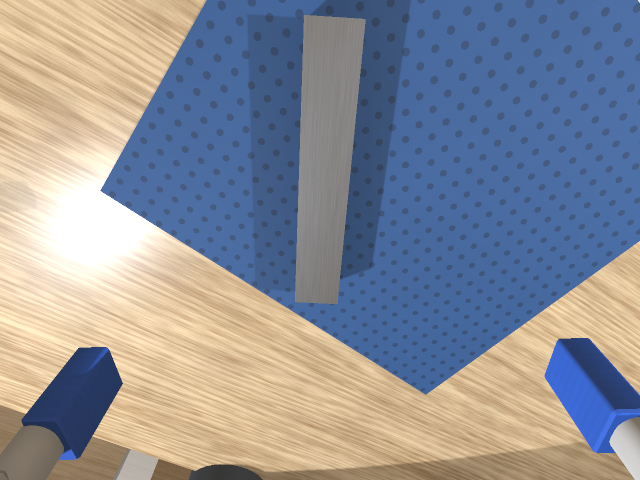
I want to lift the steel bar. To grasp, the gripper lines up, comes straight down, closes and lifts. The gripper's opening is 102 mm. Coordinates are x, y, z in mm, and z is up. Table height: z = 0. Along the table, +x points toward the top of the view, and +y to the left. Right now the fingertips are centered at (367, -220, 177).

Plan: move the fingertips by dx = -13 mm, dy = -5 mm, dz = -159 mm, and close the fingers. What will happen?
It's held firmly, and lifts cleanly.

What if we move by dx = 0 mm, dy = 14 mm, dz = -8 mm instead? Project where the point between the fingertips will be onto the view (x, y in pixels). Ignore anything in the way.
(275, 338)

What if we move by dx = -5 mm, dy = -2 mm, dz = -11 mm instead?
(338, 345)

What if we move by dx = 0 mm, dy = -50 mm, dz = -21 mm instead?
(506, 306)

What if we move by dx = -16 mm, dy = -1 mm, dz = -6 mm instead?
(331, 386)
